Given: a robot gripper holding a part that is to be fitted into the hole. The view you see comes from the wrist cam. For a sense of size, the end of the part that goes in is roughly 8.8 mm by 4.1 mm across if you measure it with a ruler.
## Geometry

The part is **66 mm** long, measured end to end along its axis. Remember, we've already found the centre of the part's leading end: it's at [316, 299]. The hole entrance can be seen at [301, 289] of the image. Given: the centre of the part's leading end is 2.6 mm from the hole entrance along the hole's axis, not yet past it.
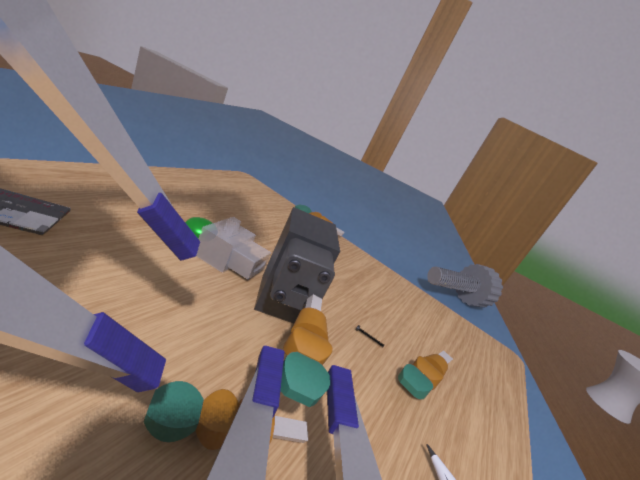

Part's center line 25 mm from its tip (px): [311, 328]
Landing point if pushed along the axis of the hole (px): [316, 296]
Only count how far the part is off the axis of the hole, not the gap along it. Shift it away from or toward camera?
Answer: Toward
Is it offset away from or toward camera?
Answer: Away
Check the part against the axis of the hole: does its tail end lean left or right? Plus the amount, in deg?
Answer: Left, 6°
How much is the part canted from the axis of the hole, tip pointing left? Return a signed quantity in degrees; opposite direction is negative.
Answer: -6
